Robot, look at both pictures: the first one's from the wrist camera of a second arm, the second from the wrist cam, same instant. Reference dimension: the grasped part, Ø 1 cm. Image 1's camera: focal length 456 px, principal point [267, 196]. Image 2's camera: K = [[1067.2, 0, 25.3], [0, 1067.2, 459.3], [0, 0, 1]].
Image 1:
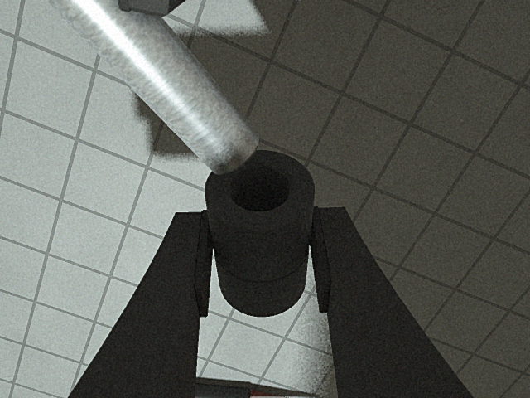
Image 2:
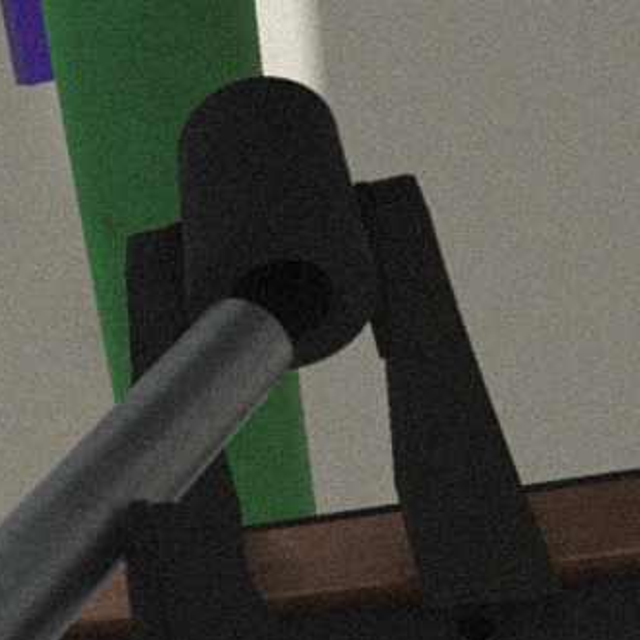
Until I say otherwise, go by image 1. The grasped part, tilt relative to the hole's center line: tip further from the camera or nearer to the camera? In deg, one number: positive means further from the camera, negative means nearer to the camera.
-10
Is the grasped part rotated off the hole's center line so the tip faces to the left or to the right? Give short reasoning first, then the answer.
Tip at [237, 154]
20 mm back along its center line: [153, 60]
If it were straight, that would be at [229, 44]
The difference has a component of 80.4 px to the left
At about 7.23 px/mm, that's 80.4 / 7.23 = 11.1 mm
Its rear end leans asin(11.1 / 20) = 34° that way, so its tip points to the right
=> right
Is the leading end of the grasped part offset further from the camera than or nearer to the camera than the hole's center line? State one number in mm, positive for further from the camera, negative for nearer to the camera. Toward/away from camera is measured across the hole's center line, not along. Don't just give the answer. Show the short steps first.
Image 1: tip at [237, 154], hole at [259, 185]
Image 2: tip at [250, 338], hole at [282, 305]
Let g be the gap along the axis, d the offset away from image 1's camera, and s the offset to the right in image 1
s ≈ -3.5 mm
In image 1 it looks 5.3 mm out along the axis: 0.69 g + 0.72 d + 0.02 s = 5.3
In image 2 it looks 2.6 mm out along the axis: 0.64 g - 0.76 d - 0.03 s = 2.6
Solving: g = 6.0 mm, d = 1.7 mm
=> +1.7
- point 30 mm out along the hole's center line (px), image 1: [254, 20]
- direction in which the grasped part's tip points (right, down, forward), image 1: [0.57, 0.62, 0.54]
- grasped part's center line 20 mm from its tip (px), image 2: [136, 462]
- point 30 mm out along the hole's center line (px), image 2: [319, 533]
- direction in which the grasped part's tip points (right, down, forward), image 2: [0.62, -0.62, 0.49]
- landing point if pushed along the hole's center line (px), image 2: [245, 299]
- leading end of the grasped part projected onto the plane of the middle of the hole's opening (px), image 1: [239, 179]
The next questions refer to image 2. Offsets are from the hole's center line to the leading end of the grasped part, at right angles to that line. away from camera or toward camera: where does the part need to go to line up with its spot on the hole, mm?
away from camera, 1.6 mm
